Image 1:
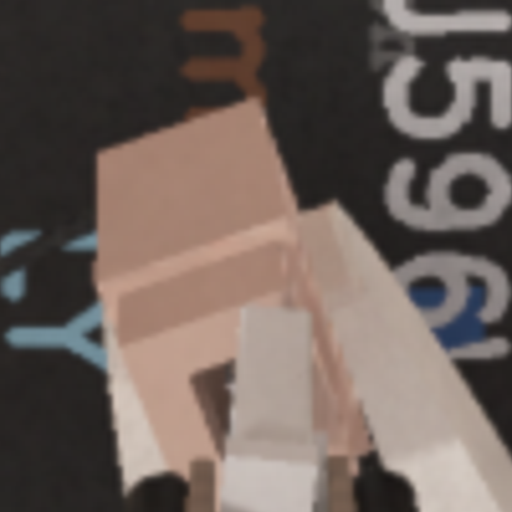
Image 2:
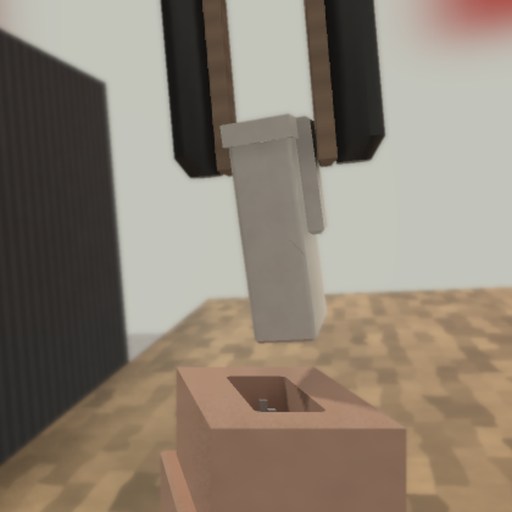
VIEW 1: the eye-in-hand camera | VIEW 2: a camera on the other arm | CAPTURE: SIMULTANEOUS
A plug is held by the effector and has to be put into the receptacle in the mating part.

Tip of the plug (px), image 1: [270, 374]
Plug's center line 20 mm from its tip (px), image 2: [266, 124]
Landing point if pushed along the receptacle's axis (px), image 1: [265, 345]

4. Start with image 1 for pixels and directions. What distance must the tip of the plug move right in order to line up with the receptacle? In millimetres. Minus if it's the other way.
-2.6

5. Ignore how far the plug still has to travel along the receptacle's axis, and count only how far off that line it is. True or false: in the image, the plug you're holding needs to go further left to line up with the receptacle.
True
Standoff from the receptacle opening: 4.6 mm

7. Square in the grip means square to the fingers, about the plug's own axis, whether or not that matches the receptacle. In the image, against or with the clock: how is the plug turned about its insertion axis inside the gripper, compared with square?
with the clock

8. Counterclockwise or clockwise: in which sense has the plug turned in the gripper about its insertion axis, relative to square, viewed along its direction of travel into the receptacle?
Clockwise
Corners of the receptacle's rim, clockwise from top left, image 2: [225, 376], [284, 376], [328, 411], [255, 411]
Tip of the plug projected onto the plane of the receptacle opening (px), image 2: [293, 375]

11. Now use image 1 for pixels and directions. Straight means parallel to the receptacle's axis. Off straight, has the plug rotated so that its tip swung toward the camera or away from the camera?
Toward the camera

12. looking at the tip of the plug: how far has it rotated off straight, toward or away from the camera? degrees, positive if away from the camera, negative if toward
-3°

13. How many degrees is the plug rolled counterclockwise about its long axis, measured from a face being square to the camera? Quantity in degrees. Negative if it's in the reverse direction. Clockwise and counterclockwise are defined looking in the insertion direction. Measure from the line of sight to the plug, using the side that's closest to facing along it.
-3
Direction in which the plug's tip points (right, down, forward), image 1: [0.04, -0.29, 0.96]
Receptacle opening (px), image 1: [245, 427]

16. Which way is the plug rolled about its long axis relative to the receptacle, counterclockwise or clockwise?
Clockwise
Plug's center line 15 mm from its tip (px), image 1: [264, 499]
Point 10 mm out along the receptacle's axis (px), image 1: [256, 499]
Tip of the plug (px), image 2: [293, 328]

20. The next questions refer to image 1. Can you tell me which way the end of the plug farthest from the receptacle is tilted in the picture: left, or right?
Left

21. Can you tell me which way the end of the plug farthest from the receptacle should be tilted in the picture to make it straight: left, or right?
Right
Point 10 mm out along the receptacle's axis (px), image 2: [271, 278]
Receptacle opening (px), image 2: [271, 392]

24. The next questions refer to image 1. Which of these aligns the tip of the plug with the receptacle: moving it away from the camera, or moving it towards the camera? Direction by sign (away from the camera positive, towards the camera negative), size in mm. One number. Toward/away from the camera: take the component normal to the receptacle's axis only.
6.9

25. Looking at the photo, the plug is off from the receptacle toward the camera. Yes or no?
Yes

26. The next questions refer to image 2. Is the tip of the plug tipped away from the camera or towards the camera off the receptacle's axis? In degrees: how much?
Away, 3°

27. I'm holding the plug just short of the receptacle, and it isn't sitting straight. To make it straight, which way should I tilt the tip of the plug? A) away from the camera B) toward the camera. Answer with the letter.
B
